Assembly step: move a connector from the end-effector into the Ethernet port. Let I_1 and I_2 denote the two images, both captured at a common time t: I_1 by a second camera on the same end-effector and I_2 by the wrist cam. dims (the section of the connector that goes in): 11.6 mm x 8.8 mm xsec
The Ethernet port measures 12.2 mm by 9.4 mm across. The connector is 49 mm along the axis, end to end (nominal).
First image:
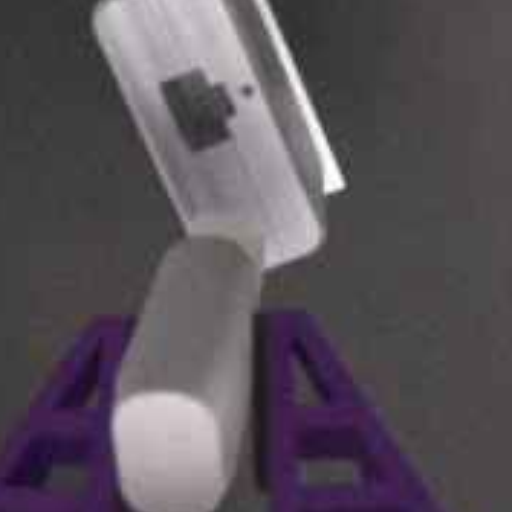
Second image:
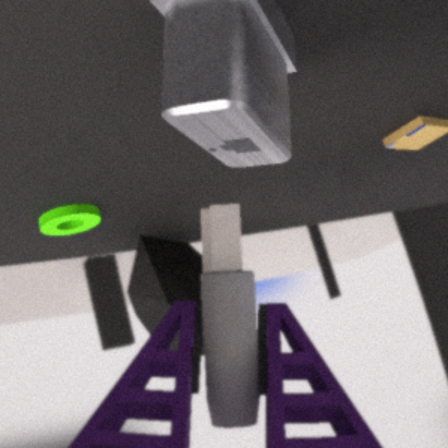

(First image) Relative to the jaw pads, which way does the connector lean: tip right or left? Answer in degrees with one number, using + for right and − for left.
4
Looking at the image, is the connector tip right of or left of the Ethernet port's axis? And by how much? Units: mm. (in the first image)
9.0 mm right
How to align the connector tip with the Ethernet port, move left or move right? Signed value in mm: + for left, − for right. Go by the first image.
9.0
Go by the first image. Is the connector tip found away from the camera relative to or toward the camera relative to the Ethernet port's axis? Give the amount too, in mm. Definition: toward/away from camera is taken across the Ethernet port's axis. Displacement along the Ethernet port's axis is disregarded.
12.1 mm away
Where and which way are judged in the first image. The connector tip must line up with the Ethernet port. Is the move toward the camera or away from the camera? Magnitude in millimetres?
12.1 mm toward
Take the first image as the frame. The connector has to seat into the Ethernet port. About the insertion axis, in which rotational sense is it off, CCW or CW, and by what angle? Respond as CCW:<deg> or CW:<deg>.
CW:19
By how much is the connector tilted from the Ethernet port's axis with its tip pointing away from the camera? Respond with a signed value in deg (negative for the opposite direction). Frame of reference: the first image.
-1
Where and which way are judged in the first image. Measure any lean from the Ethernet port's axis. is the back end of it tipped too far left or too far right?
left
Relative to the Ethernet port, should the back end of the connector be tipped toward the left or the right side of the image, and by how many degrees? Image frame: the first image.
Toward the right side, 2 degrees
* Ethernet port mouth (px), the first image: (195, 111)
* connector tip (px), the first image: (224, 250)
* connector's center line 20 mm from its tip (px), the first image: (206, 318)
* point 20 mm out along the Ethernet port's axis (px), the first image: (180, 154)
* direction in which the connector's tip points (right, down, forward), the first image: [0.14, -0.25, 0.96]
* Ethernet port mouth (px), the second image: (242, 145)
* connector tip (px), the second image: (224, 208)
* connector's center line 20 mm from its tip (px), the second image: (228, 295)
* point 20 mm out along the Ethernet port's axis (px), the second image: (244, 220)
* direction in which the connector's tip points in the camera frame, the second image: [-0.04, -0.97, 0.25]
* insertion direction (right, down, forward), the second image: [-0.01, -0.97, 0.25]
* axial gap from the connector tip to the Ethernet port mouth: 19.7 mm
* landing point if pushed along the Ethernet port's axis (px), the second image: (223, 128)
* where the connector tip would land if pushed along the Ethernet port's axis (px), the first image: (233, 197)
